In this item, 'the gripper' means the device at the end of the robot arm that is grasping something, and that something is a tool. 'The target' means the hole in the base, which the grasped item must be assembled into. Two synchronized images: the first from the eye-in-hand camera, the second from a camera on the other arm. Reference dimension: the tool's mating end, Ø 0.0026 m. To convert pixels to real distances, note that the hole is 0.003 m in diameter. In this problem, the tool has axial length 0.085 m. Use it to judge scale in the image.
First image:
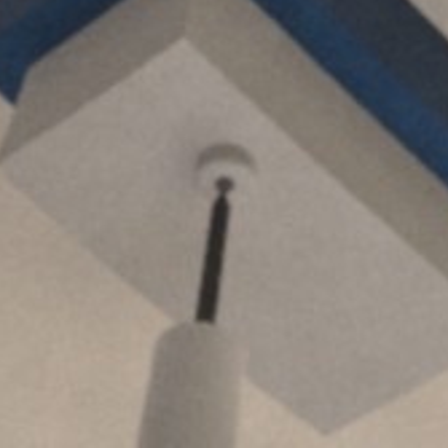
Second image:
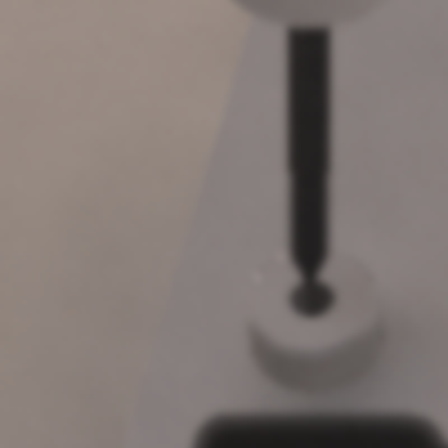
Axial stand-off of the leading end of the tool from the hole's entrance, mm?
2 mm

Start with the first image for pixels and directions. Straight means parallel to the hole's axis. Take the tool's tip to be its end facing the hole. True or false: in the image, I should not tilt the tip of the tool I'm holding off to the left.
False

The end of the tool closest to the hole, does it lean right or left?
It leans right.

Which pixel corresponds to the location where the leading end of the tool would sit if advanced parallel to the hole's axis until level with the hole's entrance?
(223, 183)

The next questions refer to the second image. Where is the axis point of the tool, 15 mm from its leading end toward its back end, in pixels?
(309, 142)

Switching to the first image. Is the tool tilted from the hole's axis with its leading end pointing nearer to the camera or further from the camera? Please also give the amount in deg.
4.0 degrees nearer

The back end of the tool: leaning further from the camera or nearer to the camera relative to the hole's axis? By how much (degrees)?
4.0 degrees further

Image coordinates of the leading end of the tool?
(223, 190)

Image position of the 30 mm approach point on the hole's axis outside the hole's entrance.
(212, 321)

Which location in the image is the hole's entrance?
(224, 184)

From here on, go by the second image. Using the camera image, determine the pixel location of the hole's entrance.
(312, 298)

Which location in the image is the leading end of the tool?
(309, 286)

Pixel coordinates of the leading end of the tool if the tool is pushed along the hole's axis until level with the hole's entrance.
(310, 300)

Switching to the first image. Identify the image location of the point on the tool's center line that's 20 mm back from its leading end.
(210, 285)

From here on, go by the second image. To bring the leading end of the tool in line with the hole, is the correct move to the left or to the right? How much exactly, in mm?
0 mm
